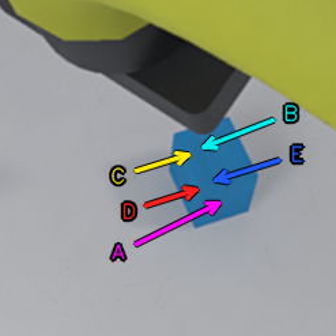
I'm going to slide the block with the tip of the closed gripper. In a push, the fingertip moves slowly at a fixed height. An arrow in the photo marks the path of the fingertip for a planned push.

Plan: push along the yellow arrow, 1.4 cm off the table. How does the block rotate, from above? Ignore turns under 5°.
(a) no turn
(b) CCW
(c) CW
c
